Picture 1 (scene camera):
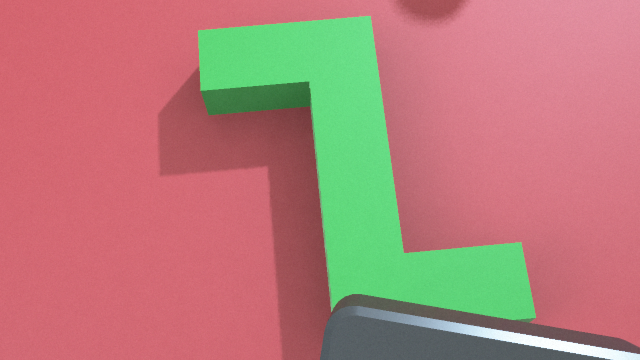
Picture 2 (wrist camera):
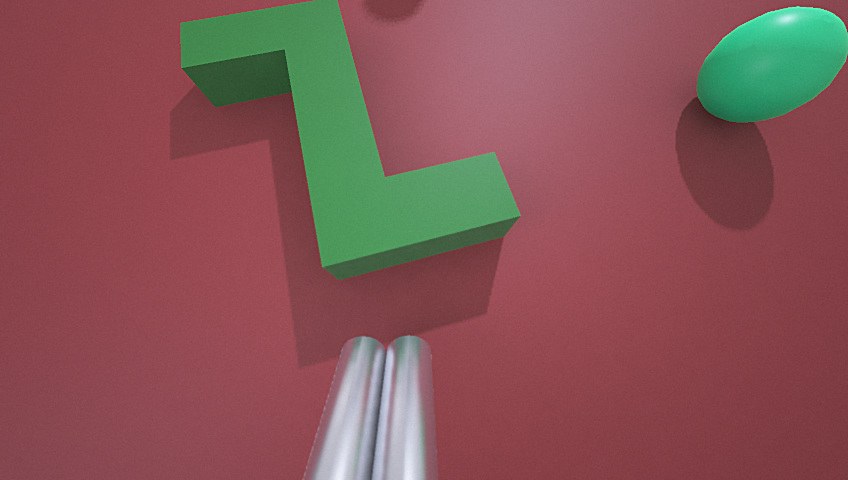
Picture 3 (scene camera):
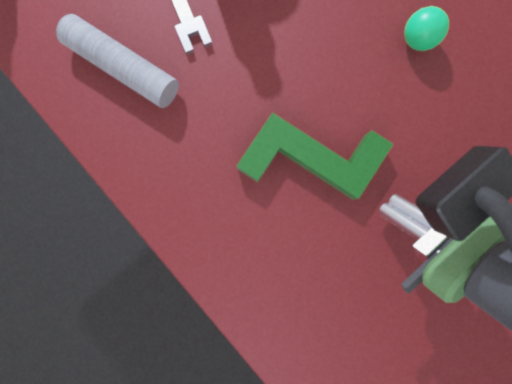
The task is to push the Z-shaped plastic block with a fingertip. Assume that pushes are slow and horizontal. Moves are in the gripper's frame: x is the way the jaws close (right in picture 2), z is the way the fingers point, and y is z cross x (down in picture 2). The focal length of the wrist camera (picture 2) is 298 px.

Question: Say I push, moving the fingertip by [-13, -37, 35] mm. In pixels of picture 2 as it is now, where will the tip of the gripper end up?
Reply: [355, 206]

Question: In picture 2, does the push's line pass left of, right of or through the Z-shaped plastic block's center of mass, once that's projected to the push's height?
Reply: Through it

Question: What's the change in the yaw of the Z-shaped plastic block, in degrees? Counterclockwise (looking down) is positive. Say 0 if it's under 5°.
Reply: 0
